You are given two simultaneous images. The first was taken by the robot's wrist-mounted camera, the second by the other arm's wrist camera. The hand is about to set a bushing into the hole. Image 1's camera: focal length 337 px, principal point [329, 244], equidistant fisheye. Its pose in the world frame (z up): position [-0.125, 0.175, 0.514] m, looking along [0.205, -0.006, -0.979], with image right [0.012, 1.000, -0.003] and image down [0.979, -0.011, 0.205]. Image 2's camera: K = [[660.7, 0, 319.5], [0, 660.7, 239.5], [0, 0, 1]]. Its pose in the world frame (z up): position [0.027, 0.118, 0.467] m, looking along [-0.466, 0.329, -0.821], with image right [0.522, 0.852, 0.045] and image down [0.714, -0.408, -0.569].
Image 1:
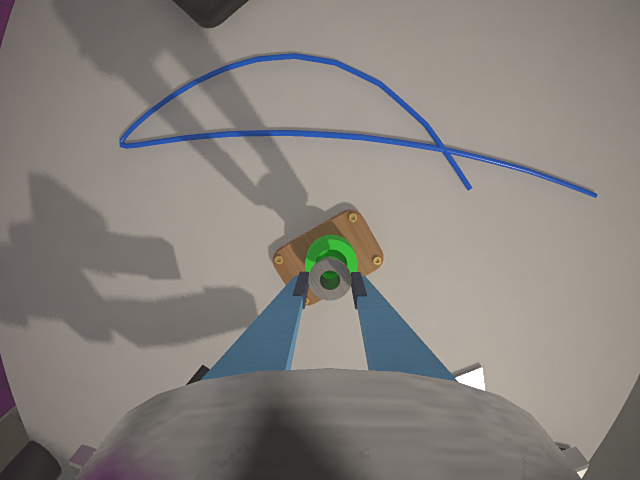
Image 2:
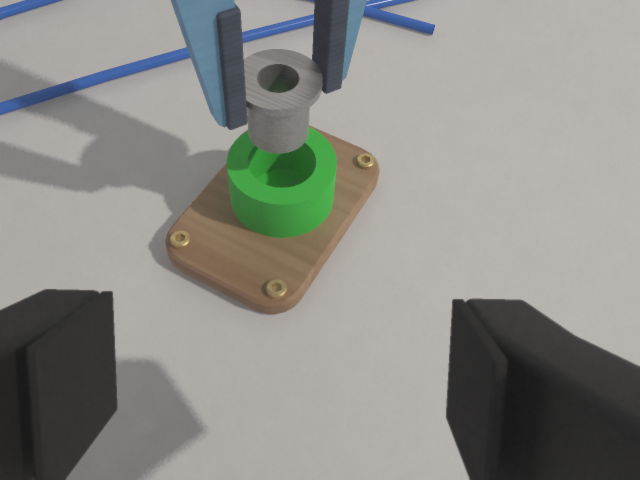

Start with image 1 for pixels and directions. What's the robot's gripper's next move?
It's lined up and straight, so slide it straight in.
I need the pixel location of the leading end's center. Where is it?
[329, 270]
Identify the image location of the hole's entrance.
[331, 265]
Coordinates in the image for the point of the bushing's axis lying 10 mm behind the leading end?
[330, 275]
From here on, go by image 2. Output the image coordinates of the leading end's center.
[278, 130]
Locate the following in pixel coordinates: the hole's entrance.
[282, 161]
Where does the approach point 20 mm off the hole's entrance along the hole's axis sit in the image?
[281, 105]
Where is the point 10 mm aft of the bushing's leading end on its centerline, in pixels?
[278, 101]
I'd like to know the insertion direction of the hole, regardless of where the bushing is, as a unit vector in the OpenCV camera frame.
[-0.04, 0.57, 0.82]
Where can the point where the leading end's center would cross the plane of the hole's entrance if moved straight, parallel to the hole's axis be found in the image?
[278, 160]
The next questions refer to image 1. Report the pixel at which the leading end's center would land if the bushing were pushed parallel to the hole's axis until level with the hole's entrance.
[330, 264]
